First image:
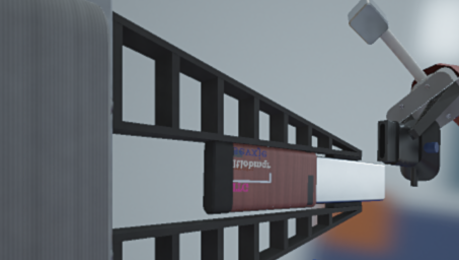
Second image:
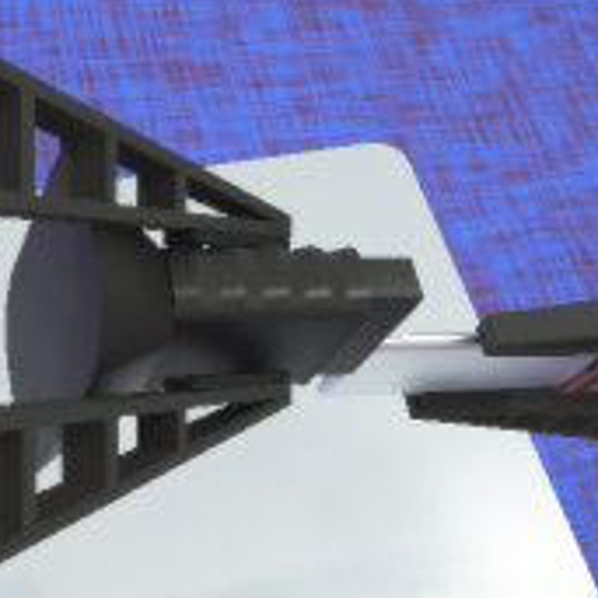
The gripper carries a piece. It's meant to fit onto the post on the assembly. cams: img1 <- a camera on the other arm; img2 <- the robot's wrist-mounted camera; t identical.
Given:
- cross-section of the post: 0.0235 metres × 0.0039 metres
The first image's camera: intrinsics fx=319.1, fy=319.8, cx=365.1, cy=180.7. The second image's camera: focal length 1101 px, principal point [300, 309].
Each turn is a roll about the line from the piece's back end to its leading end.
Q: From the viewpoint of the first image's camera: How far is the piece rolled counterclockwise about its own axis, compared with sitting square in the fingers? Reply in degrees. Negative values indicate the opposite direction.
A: -30
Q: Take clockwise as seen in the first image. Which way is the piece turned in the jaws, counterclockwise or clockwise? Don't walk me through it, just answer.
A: Clockwise
